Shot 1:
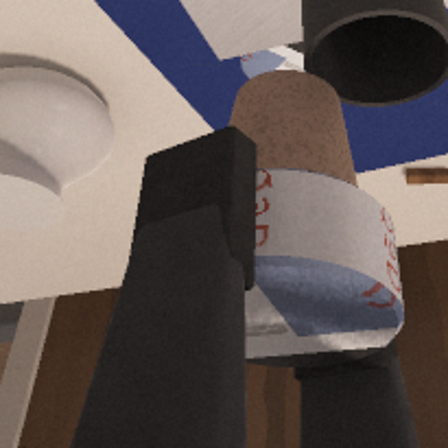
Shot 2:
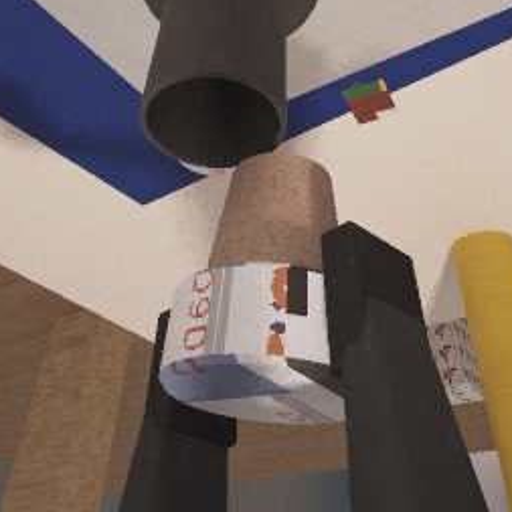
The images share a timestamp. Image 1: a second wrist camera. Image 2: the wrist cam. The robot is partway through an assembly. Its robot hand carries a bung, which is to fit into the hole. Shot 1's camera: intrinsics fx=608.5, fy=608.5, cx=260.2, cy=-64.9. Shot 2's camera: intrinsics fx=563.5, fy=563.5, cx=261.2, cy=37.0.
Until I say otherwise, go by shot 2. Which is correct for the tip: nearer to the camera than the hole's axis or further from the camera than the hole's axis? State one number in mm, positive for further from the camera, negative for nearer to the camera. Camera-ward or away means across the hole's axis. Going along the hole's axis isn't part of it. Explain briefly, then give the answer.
Shot 2: tip at (281, 181), hole at (212, 124)
Shot 1: tip at (287, 105), hole at (379, 62)
Let g be the gap along the axis, d the offset away from shot 2's camera, and s the offset to the right in shot 2
s ≈ 15.7 mm
In shot 2 it looks 11.0 mm out along the axis: 0.77 g + 0.63 d - 0.05 s = 11.0
In shot 1 it looks 6.5 mm out along the axis: 0.79 g - 0.29 d + 0.54 s = 6.5
Solving: g = 3.0 mm, d = 15.0 mm
So: 15.0

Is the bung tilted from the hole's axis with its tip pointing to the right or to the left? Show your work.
Tip at (281, 181)
30 mm back along its center line: (273, 321)
If it were straight, that would be at (281, 319)
The difference has a component of 8.2 px to the left
At about 5.36 px/mm, that's 8.2 / 5.36 = 1.5 mm
Its rear end leans asin(1.5 / 30) = 3° that way, so its tip points to the right
So: right

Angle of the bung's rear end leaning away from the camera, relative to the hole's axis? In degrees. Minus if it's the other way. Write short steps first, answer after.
If it were straight, the bung would be seen about 56° from end-on
It's seen about 59° from end-on
Its rear end leans 59 - 56 = 3° further from the camera, so its tip points nearer to the camera
So: 3

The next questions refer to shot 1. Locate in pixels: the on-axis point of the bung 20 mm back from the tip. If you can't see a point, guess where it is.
(285, 191)

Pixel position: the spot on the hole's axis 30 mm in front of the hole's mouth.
(402, 205)

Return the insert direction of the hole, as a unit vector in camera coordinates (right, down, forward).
[0.02, -0.64, 0.77]

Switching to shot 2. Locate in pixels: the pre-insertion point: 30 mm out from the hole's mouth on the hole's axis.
(196, 260)

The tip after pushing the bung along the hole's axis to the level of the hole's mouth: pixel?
(281, 170)

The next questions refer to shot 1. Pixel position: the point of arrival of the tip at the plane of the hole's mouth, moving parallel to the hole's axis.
(287, 93)

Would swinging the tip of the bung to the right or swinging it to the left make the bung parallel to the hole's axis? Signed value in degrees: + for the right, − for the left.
-2

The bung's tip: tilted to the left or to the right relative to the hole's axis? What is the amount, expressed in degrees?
2° right
